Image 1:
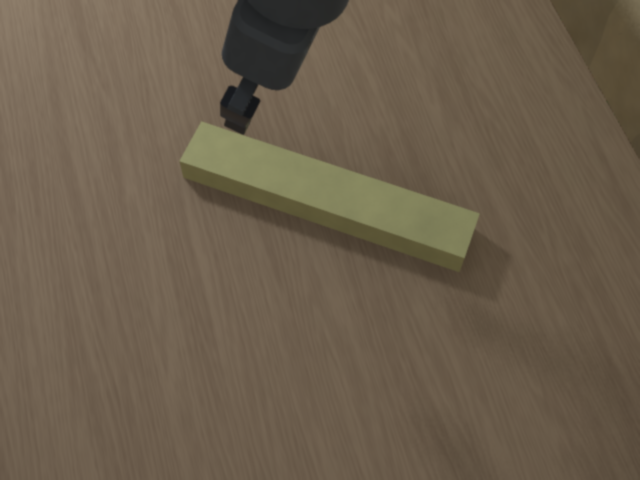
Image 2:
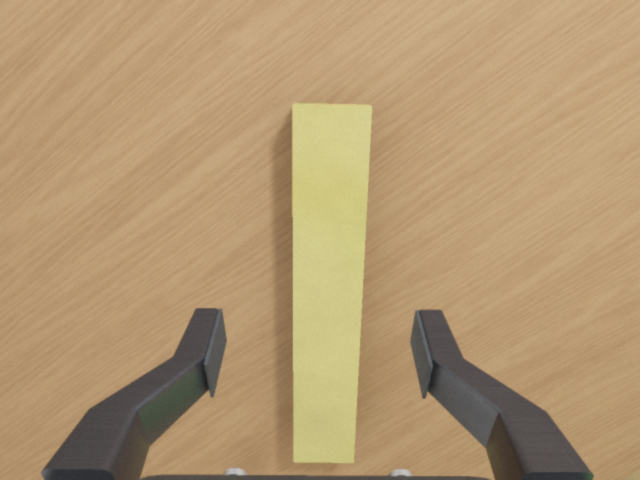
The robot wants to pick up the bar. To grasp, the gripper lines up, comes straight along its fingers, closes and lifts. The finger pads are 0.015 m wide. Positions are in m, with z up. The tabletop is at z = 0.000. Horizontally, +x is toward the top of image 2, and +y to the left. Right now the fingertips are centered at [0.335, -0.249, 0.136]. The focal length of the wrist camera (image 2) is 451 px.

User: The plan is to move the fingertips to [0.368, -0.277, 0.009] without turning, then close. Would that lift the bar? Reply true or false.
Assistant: false

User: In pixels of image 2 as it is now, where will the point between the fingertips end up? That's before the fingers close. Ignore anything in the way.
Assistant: [366, 165]

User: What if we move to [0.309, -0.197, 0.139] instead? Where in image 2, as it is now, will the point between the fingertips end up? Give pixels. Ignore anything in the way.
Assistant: [172, 394]

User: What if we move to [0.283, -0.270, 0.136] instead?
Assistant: [374, 447]

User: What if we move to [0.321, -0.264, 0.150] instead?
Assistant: [366, 386]

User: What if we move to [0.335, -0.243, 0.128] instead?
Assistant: [301, 313]

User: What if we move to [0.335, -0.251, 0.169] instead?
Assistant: [327, 385]

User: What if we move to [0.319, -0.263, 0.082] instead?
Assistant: [349, 297]

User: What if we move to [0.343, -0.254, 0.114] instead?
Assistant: [332, 277]

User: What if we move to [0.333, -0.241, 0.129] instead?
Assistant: [296, 320]
